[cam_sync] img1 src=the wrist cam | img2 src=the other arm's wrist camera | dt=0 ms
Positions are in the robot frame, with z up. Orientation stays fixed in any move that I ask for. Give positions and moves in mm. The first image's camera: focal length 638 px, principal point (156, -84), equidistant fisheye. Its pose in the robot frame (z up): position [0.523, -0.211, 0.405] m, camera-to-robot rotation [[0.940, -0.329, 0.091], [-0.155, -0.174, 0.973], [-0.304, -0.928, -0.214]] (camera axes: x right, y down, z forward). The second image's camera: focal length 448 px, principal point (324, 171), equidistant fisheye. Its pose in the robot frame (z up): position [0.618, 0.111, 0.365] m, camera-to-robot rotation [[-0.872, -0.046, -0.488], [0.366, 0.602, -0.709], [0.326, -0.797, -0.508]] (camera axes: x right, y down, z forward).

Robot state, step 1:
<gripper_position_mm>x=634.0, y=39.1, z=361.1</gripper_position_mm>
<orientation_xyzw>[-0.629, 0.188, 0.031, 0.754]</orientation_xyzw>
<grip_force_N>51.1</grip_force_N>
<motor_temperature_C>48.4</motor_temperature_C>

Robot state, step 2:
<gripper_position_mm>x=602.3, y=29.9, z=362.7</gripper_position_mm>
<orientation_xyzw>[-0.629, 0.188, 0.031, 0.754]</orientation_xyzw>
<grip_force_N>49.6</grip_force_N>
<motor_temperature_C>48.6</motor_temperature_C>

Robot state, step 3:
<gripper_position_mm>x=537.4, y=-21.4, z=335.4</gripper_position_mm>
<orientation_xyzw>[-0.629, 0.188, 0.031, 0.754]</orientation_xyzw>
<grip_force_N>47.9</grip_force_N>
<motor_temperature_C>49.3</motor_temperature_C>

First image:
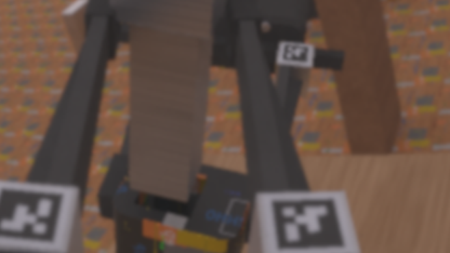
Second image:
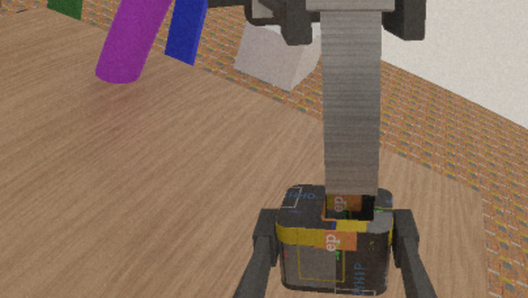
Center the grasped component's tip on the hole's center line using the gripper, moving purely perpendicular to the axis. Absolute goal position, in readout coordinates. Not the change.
x=539.5, y=-20.1, z=335.1
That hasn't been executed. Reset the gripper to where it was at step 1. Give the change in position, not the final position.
x=96.6, y=60.5, z=25.7
